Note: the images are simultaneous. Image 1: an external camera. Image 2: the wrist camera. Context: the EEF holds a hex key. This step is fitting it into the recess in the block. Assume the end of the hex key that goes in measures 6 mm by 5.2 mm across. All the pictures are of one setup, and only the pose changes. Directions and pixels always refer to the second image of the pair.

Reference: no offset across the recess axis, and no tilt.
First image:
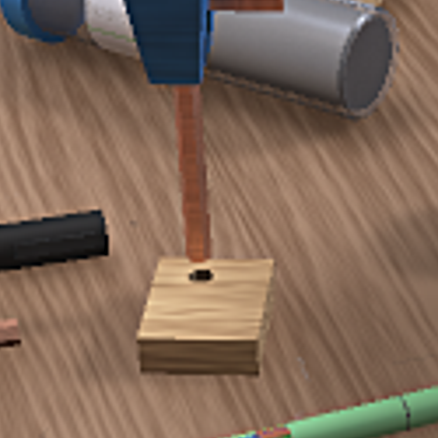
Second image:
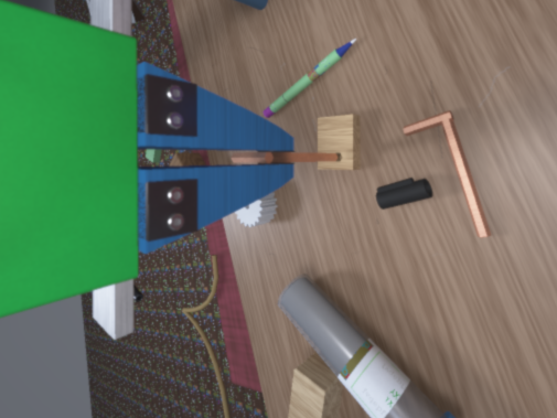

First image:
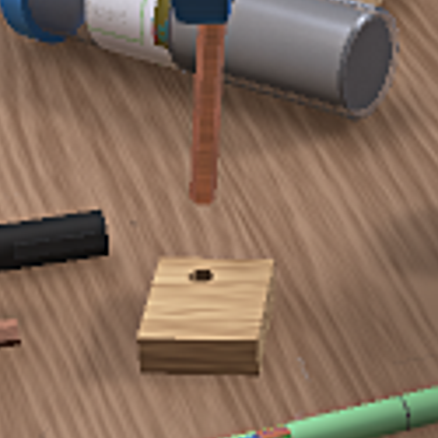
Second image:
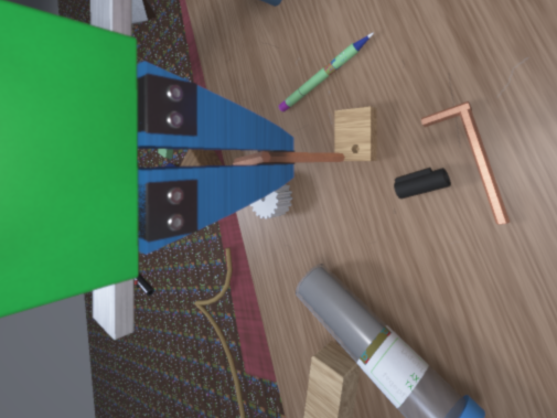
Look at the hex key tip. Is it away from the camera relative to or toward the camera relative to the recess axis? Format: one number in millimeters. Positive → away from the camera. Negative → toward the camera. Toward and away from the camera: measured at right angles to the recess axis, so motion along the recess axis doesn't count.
0.6
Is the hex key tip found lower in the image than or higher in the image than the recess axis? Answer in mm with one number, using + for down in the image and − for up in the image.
5.7
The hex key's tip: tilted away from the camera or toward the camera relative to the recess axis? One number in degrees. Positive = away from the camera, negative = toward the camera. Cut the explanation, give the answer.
-7

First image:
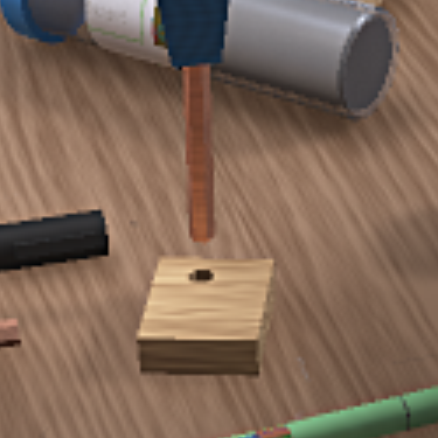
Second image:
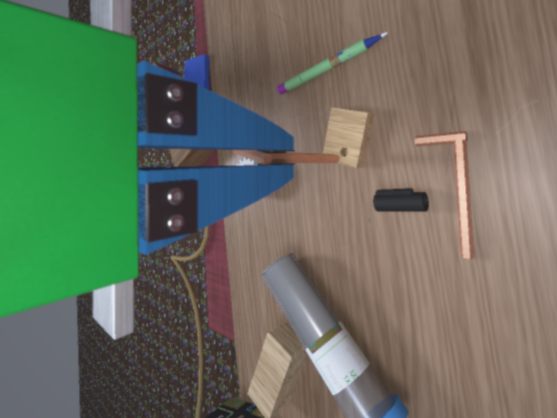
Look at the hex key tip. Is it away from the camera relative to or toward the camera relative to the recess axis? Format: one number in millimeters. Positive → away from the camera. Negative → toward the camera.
1.1
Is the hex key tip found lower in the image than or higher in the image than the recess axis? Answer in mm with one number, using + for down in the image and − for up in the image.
4.4
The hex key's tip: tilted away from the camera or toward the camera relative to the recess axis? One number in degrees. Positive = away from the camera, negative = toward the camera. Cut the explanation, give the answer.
-2

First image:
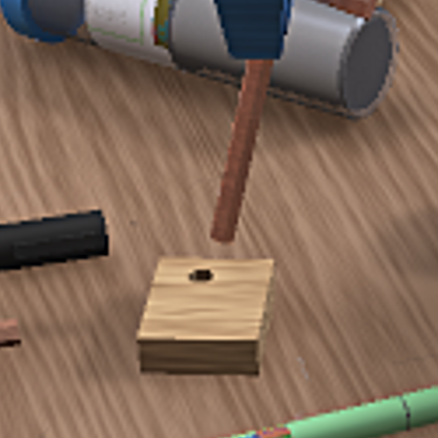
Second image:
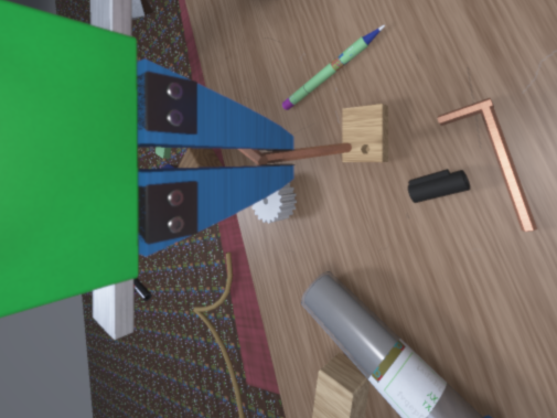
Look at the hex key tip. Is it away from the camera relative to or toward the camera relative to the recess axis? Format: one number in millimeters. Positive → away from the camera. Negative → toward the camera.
5.6
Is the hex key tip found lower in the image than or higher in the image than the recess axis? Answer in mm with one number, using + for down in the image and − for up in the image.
-0.8
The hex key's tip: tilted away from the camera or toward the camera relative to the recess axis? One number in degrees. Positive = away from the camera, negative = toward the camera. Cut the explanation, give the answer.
-14

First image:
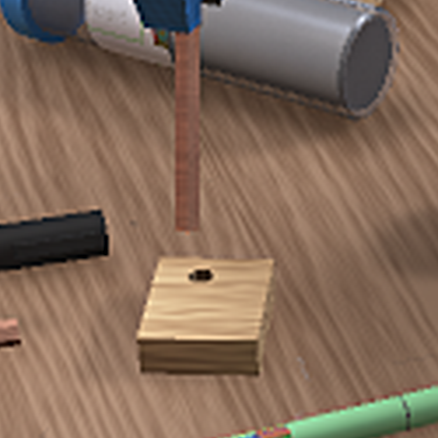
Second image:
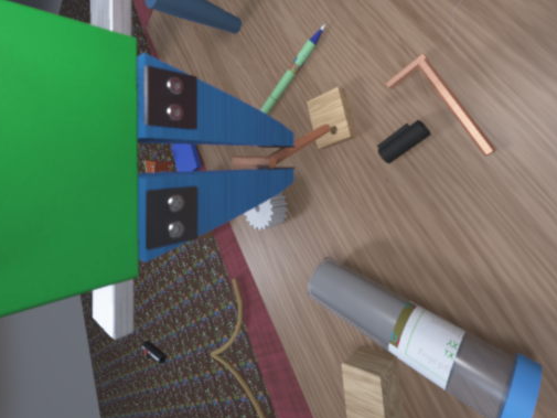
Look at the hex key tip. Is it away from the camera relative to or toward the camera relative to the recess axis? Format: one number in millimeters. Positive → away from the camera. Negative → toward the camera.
-2.1
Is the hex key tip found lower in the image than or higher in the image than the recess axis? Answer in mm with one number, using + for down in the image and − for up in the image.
-1.0
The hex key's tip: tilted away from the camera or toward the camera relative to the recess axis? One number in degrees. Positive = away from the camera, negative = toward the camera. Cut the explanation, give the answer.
8
